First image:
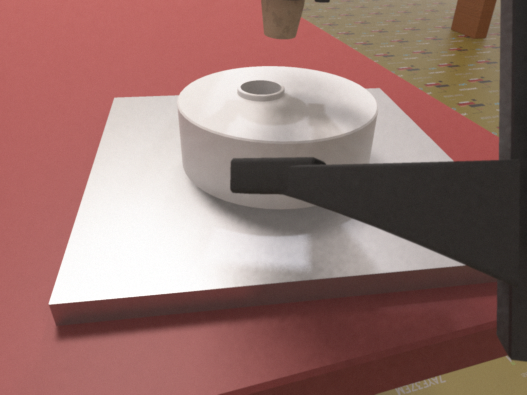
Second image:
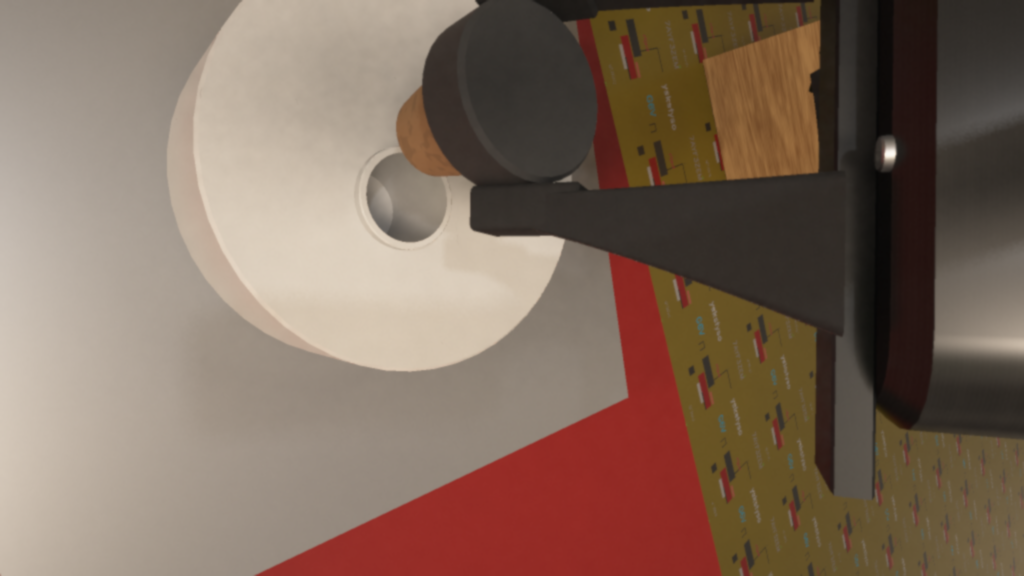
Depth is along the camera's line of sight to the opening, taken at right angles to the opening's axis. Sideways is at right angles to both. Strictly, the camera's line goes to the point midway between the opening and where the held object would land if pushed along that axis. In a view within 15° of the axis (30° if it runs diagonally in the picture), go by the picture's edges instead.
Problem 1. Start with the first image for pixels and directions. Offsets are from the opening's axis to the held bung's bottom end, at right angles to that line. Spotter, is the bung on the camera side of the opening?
No
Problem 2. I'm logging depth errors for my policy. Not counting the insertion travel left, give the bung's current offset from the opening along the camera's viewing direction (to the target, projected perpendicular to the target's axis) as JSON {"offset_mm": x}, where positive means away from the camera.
{"offset_mm": 9.0}
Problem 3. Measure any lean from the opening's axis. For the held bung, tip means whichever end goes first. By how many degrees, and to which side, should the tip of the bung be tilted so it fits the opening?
3° to the right
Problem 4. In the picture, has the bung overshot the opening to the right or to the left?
It has overshot to the right.
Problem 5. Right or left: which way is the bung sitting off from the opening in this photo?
right
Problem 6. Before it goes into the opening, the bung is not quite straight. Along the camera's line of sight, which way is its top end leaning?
Toward the camera
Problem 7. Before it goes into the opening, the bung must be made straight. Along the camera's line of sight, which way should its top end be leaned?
Away from the camera
